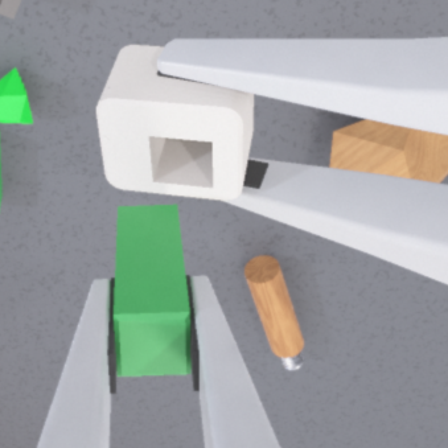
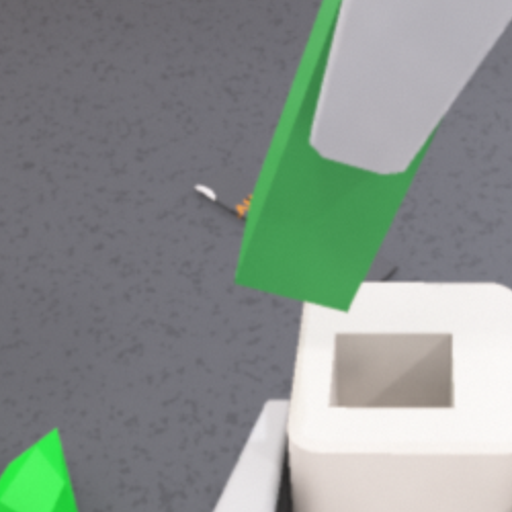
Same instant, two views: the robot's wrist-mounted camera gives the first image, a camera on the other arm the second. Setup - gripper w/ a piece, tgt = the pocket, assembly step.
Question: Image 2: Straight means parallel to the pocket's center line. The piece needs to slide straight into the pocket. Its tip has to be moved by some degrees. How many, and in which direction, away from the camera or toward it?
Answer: 16 degrees, toward the camera.

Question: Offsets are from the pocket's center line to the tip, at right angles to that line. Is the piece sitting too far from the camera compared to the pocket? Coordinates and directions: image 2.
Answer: Yes

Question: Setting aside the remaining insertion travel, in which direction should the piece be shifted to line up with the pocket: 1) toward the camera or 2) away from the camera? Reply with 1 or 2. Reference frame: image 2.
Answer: 1

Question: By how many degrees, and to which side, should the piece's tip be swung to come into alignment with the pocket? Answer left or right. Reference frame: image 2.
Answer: 18 degrees, right

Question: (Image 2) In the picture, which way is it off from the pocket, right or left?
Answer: left
